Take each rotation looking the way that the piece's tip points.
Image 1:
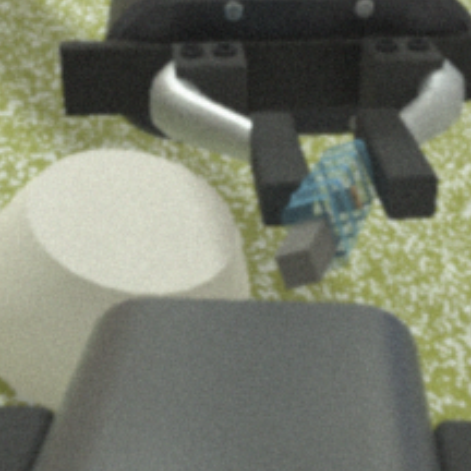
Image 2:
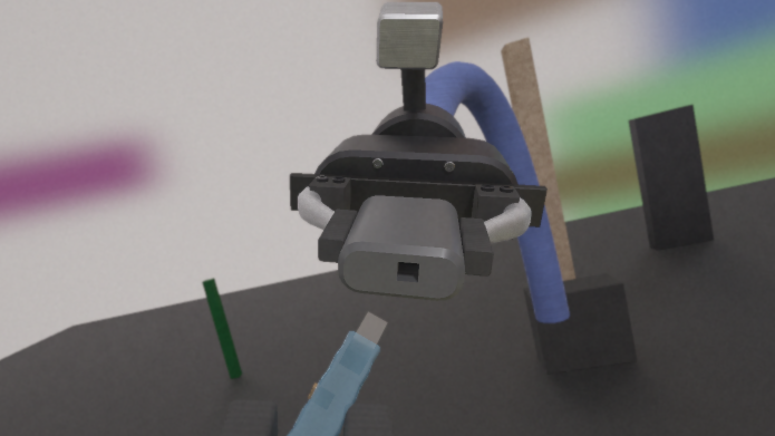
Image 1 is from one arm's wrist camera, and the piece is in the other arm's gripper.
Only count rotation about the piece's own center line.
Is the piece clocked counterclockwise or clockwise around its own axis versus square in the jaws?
clockwise
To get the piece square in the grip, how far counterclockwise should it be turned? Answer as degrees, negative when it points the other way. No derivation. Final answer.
19
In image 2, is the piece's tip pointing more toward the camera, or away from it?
away
